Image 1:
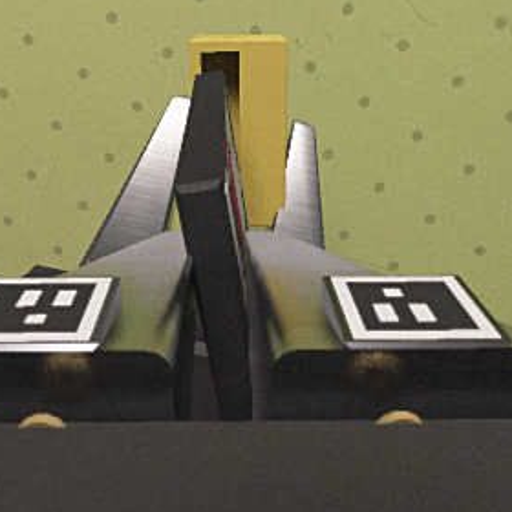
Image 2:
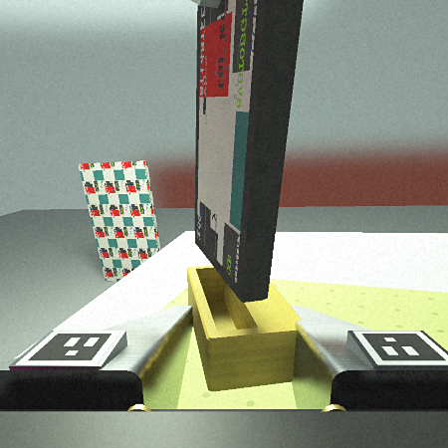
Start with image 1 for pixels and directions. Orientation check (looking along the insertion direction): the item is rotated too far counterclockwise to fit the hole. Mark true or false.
True

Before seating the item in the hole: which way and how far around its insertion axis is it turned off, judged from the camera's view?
counterclockwise 8°

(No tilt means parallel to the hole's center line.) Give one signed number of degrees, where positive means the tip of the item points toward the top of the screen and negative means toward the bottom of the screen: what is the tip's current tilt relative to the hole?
4

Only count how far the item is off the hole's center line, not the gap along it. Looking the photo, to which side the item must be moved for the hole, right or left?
Left

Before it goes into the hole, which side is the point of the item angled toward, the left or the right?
It's angled toward the left.

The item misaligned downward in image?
Yes

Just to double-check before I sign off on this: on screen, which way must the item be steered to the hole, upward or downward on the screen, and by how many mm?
Upward, 2.4 mm

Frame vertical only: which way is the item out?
Toward the bottom

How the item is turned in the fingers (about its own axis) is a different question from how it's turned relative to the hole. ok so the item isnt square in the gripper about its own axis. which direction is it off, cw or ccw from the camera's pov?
ccw

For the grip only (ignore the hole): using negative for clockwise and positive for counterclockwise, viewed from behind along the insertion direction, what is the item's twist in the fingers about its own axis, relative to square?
9°
